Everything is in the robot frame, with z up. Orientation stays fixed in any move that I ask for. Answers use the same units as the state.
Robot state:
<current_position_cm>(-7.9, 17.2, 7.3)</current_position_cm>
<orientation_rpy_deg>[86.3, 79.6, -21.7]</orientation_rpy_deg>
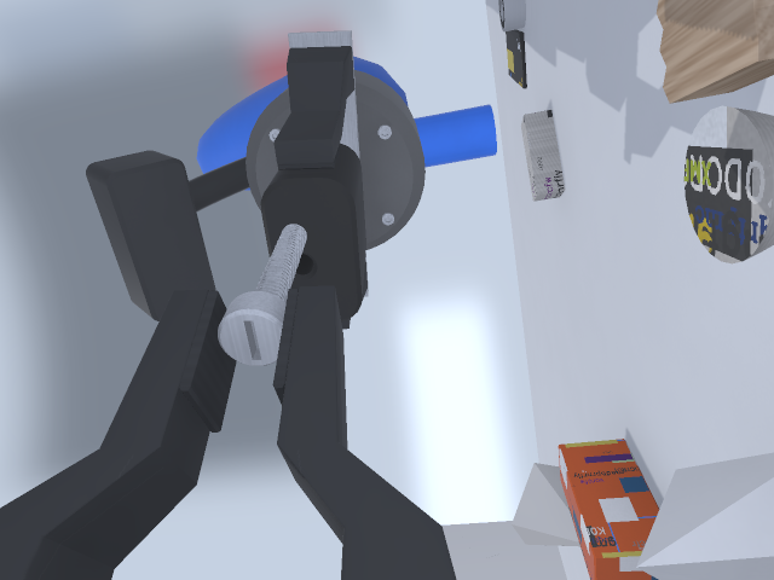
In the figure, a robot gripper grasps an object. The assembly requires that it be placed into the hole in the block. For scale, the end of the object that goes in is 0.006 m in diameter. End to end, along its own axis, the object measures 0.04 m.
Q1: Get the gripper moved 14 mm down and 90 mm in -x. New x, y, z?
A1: (-16.9, 17.2, 5.9)
